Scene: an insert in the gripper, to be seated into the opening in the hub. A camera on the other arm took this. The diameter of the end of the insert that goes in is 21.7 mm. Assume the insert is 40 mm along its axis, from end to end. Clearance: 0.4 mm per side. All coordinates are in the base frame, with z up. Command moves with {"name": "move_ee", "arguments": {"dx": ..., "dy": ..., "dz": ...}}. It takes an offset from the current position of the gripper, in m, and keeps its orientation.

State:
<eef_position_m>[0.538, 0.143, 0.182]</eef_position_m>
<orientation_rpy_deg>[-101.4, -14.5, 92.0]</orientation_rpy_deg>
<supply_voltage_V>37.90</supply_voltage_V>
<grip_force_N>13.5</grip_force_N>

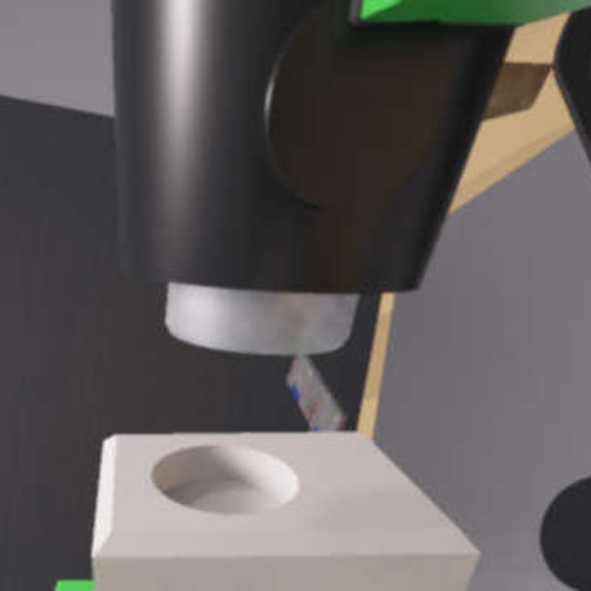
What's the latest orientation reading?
[-101.4, -14.5, 92.0]
